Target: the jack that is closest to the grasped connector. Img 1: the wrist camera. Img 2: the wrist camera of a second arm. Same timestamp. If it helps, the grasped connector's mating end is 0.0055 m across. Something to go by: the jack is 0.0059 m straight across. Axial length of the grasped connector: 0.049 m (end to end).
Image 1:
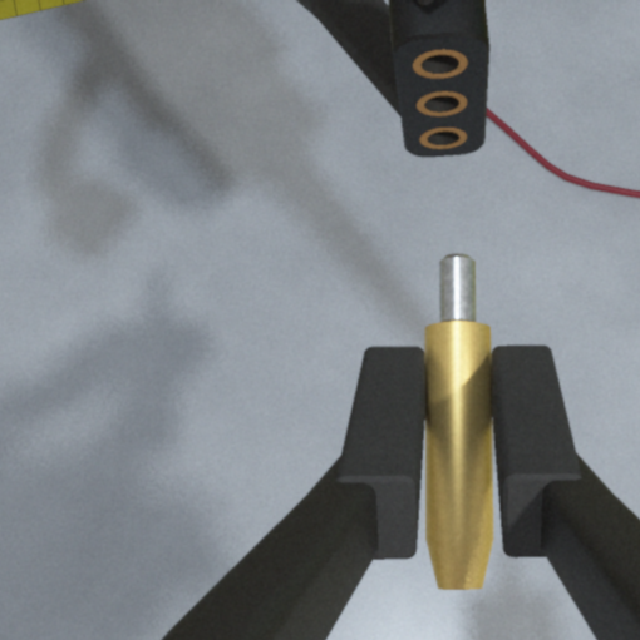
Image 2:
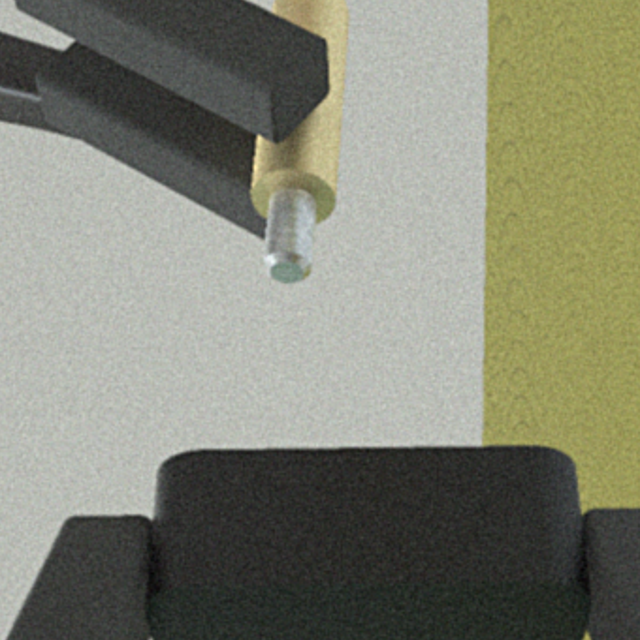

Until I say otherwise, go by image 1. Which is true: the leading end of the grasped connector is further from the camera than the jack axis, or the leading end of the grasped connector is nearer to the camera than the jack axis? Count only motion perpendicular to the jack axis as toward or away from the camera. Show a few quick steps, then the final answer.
Image 1: tip at (457, 257), jack at (440, 64)
Image 2: tip at (287, 272), jack at (239, 488)
Let g be the gap along the axis, d the offset away from image 1's camera, and s the offset to the right in image 1
s ≈ 0.0 mm
In image 1 it looks 28.0 mm out along the axis: 0.87 g + 0.49 d = 28.0
In image 2 it looks 4.1 mm across the axis (right is positive): 1.0 d + 0.08 s = 4.1
Solving: g = 29.9 mm, d = 4.1 mm
So: further
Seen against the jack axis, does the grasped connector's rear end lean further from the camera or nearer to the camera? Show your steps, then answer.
If it were straight, the grasped connector would be seen about 71° from end-on
It's seen about 74° from end-on
Its rear end leans 74 - 71 = 3° further from the camera, so its tip points nearer to the camera
So: further
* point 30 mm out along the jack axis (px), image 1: (456, 248)
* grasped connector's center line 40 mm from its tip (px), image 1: (459, 524)
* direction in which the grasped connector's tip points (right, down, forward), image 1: [-0.01, -0.99, 0.17]
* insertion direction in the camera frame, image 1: [-0.09, -0.97, 0.22]
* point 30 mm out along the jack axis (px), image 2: (249, 271)
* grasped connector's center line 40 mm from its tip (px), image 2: (309, 26)
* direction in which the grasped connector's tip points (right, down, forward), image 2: [-0.03, 0.86, -0.52]
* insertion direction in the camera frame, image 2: [0.03, 0.82, -0.58]
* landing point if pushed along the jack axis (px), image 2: (281, 488)
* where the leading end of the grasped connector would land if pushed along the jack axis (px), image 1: (441, 77)
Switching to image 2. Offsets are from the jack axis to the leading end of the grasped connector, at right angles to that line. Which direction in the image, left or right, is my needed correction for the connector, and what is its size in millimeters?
Left, 4.2 mm
